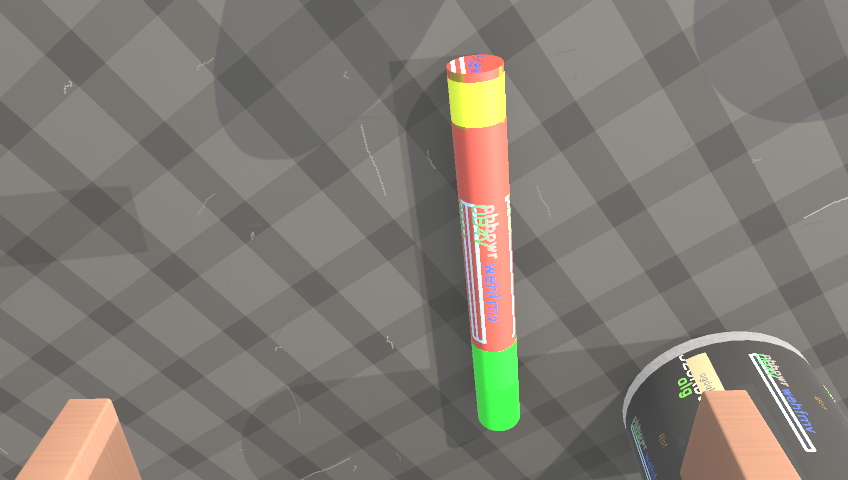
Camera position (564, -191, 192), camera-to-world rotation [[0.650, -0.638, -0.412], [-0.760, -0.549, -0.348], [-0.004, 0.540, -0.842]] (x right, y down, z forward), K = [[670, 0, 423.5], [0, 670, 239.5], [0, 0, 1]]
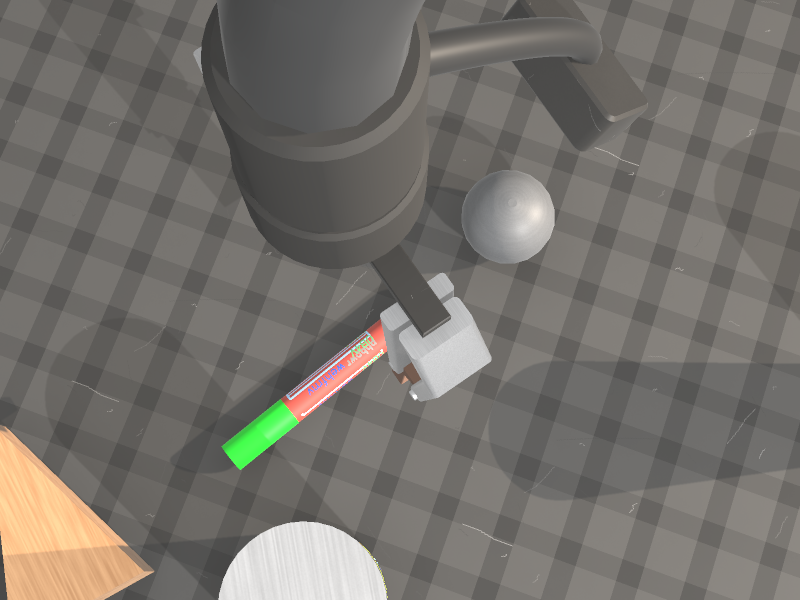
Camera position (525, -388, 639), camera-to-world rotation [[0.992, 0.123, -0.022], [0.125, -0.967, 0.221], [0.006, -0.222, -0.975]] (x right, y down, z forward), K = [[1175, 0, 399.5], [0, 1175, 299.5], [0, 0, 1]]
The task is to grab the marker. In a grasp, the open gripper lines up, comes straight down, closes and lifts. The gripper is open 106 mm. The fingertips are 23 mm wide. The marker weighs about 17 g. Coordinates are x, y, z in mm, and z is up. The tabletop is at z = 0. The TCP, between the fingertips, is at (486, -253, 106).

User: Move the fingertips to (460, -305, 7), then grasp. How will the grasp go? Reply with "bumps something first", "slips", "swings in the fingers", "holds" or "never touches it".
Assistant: holds
